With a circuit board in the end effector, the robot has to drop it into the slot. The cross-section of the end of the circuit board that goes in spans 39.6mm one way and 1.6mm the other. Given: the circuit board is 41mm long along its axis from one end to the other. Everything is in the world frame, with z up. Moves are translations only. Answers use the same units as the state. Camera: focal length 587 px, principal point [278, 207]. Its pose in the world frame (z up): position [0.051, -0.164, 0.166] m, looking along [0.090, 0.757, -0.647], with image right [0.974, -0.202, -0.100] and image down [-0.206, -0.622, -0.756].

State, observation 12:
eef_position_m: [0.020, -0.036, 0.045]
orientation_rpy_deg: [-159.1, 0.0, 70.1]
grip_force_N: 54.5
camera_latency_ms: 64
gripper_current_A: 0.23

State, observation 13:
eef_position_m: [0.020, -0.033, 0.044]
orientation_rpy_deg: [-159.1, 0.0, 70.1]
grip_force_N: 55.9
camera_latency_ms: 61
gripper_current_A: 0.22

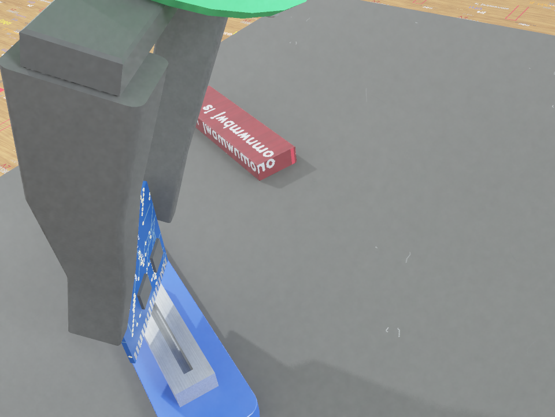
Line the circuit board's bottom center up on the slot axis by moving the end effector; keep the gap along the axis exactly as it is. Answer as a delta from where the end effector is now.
[0.003, -0.006, 0.000]

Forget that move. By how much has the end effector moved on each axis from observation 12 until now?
[0.000, 0.003, -0.001]

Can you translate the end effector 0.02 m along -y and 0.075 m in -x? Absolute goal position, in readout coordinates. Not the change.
[-0.055, -0.053, 0.044]
